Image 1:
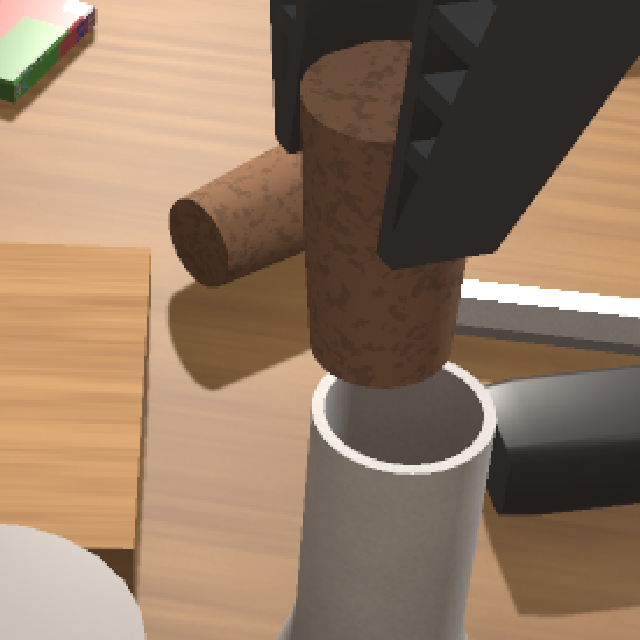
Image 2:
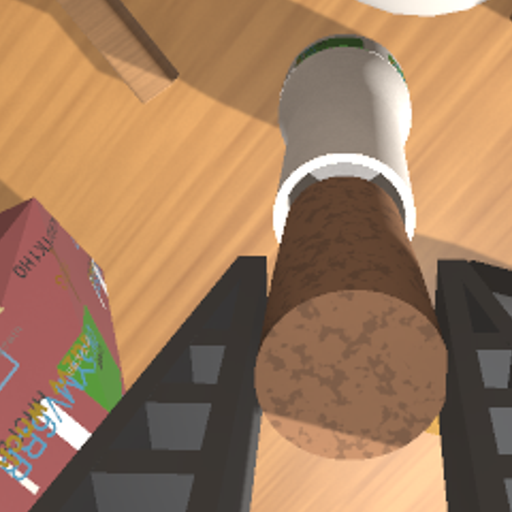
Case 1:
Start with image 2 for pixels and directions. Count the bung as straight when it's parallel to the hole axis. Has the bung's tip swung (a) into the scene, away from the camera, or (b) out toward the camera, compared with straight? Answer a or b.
a

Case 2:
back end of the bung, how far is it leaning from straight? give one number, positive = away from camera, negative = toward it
-2°

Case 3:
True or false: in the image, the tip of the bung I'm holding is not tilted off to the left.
False

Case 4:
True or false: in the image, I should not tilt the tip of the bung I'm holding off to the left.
True

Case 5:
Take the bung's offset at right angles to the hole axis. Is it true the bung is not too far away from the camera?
Yes

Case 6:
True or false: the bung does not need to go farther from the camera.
False
